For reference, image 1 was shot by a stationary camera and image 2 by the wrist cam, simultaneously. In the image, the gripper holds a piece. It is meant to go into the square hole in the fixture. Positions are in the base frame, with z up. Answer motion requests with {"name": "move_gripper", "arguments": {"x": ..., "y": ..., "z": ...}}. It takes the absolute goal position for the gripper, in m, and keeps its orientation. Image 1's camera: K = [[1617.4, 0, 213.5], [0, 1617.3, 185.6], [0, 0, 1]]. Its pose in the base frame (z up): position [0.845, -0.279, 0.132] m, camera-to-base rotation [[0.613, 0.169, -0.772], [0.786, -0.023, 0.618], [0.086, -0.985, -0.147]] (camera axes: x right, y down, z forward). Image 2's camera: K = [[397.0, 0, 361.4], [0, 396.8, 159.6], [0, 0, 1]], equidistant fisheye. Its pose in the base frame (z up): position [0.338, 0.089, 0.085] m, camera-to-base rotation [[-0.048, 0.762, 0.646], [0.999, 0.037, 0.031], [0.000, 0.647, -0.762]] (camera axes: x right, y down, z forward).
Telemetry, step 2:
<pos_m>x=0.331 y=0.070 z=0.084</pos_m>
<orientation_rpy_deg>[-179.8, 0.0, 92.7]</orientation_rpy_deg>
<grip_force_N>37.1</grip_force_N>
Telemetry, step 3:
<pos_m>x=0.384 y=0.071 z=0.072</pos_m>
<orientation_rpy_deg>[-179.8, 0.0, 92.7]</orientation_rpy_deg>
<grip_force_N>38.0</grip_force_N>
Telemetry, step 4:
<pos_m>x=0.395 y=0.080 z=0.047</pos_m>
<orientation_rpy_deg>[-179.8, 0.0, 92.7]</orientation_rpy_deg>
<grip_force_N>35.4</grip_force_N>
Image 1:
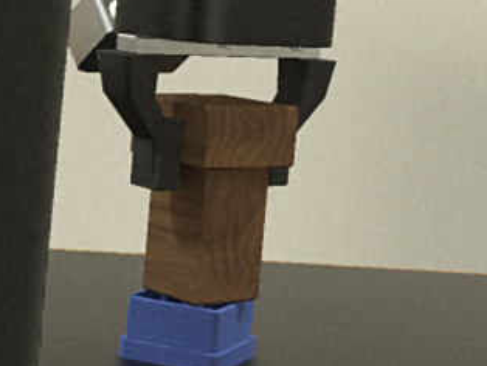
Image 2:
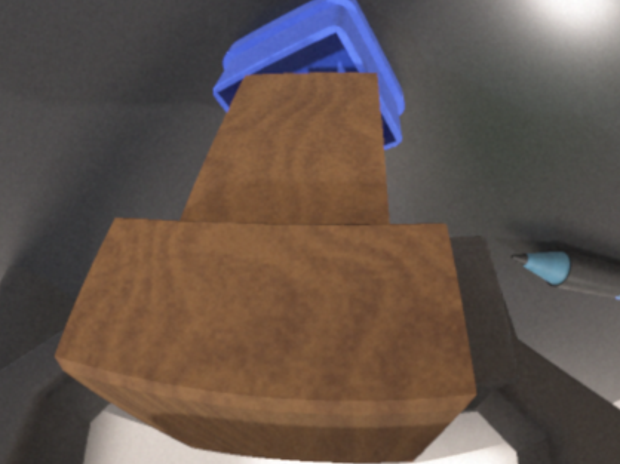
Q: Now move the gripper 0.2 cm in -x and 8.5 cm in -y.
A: {"name": "move_gripper", "arguments": {"x": 0.393, "y": -0.005, "z": 0.047}}

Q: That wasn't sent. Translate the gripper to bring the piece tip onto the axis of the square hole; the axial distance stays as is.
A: {"name": "move_gripper", "arguments": {"x": 0.393, "y": 0.078, "z": 0.047}}

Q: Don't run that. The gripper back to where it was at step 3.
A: {"name": "move_gripper", "arguments": {"x": 0.384, "y": 0.071, "z": 0.072}}
